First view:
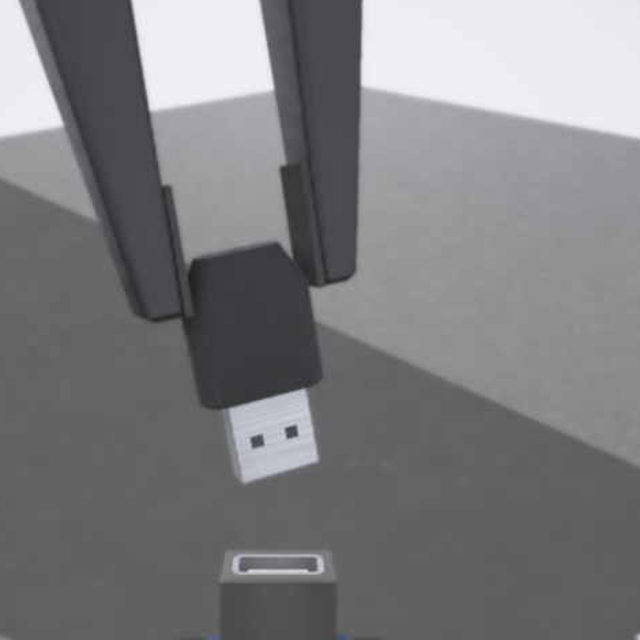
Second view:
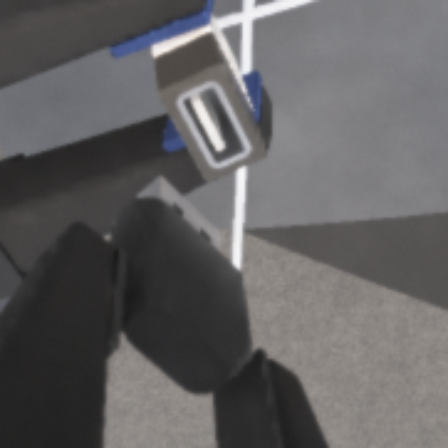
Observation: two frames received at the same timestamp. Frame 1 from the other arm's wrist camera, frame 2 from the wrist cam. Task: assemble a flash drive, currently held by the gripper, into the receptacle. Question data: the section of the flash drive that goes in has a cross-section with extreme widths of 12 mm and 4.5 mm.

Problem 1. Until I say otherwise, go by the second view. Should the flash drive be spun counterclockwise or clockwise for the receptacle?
Clockwise

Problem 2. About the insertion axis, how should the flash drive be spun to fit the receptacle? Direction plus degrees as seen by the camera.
CW 18°

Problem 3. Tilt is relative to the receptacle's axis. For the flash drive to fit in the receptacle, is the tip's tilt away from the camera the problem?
Yes

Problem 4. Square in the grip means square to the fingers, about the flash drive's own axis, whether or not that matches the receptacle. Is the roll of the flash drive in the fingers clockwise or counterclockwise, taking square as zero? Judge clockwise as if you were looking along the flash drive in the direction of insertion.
clockwise

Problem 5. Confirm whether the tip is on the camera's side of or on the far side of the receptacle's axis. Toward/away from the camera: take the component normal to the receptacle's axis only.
far side

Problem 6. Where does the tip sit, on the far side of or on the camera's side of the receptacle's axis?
far side

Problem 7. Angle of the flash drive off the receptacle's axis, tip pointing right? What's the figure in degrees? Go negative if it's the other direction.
+3

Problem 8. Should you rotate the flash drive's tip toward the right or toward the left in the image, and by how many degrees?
Toward the left, 3°

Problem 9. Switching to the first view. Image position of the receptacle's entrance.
(278, 564)

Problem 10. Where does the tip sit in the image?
(276, 468)

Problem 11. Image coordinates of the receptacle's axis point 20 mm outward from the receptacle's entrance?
(278, 445)

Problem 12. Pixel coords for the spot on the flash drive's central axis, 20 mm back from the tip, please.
(252, 339)

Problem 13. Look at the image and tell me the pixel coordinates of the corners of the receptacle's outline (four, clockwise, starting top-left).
(239, 557), (316, 557), (318, 572), (237, 572)

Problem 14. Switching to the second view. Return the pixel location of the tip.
(179, 214)

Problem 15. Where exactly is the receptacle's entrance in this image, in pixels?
(214, 126)

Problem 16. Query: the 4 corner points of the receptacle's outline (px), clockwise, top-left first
(181, 100), (213, 85), (246, 150), (216, 164)

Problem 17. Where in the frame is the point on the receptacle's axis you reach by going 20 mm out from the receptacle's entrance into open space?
(232, 197)

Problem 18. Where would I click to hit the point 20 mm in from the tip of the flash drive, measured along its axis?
(178, 288)

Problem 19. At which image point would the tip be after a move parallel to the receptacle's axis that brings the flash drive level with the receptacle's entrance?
(169, 145)

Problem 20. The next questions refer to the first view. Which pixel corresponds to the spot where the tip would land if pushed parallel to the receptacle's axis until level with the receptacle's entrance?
(276, 587)

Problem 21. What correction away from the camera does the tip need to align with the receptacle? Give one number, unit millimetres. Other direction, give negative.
+7.6
